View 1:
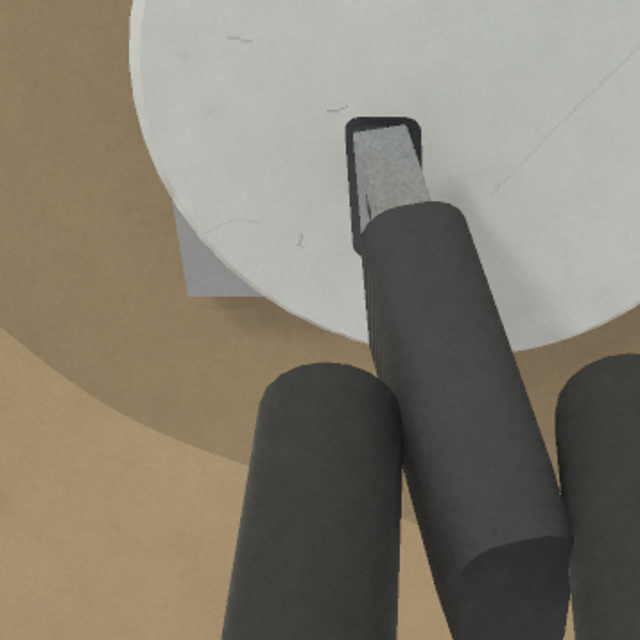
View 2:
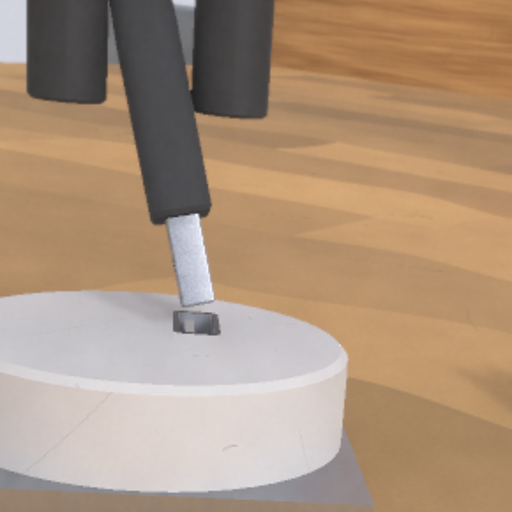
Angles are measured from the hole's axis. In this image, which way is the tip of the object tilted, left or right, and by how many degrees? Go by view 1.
Left, 15 degrees
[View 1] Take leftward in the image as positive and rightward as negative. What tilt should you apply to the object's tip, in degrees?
-15°
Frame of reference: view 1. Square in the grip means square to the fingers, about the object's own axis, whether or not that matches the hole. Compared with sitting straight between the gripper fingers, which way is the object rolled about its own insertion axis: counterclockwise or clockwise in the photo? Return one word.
clockwise
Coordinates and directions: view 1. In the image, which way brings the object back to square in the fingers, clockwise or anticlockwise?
anticlockwise
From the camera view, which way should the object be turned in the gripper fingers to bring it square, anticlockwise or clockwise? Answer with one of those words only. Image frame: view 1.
anticlockwise
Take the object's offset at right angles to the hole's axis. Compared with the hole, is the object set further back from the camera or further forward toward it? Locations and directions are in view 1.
Further forward
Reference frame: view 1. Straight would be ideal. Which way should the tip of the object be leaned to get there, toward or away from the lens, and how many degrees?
Away from the lens, 12°
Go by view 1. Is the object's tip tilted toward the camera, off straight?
Yes.
